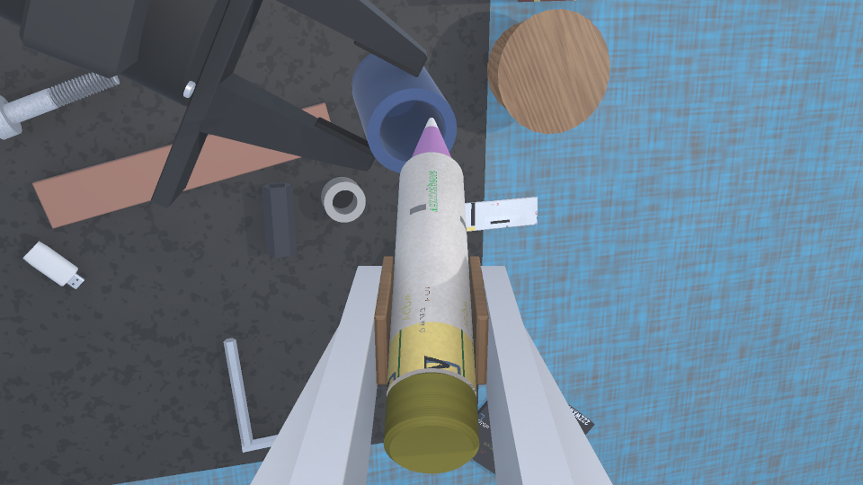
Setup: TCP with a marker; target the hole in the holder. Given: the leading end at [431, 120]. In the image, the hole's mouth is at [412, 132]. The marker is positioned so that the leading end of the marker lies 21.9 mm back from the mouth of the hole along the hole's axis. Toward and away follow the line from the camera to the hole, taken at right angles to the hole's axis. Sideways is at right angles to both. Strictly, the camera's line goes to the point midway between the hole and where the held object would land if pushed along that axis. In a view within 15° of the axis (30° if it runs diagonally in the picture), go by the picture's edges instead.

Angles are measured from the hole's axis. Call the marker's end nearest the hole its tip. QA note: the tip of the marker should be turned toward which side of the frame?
Left
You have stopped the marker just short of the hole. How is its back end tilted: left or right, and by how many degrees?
Left, 14°
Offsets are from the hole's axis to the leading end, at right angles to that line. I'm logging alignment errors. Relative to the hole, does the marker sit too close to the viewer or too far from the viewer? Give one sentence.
It sits too close to the viewer.
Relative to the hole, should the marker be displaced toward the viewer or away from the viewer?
Away from the viewer
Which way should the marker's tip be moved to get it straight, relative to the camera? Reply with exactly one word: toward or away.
away
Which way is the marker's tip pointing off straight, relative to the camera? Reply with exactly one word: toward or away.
toward
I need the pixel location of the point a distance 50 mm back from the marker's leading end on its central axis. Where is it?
[431, 236]
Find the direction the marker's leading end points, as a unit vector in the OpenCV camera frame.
[0.00, -0.64, 0.77]
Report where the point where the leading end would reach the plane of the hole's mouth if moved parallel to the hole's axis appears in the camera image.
[416, 93]
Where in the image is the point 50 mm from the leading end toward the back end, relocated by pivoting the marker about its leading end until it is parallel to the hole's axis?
[479, 204]
